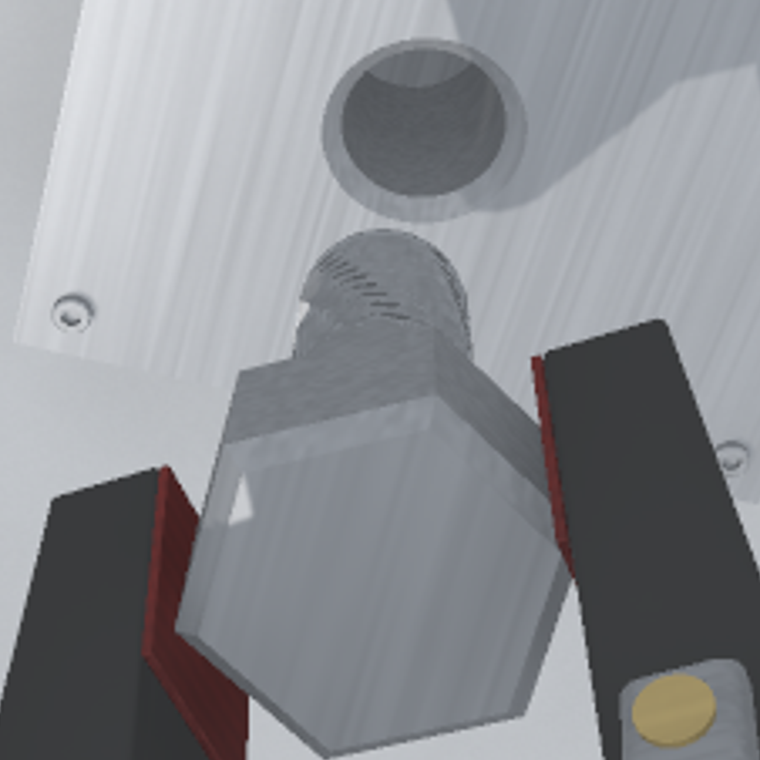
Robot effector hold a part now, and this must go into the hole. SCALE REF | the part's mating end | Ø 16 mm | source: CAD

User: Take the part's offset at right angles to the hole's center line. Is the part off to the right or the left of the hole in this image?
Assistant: The left

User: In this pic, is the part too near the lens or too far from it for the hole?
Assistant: Too far

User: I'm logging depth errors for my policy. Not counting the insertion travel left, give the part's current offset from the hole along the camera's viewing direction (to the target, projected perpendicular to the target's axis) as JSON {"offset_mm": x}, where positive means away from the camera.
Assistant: {"offset_mm": 7.7}

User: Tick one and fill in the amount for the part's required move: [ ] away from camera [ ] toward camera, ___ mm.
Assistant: Toward camera, 7.7 mm

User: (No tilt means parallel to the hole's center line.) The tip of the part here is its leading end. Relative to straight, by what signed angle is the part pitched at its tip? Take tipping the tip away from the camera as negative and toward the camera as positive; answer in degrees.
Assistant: -11°

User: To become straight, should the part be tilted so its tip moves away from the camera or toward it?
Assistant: It should be tilted so its tip moves toward the camera.
